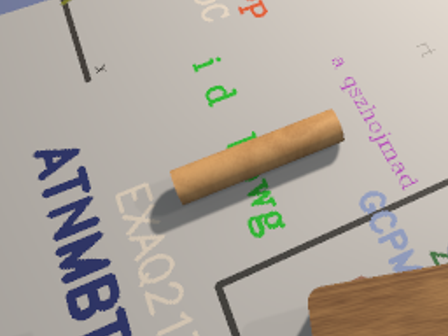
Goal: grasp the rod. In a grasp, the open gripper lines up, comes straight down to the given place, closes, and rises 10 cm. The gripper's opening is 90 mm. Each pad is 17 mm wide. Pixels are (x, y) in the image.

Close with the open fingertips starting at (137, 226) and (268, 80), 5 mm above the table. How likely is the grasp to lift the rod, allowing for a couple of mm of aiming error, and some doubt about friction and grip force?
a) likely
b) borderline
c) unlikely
c
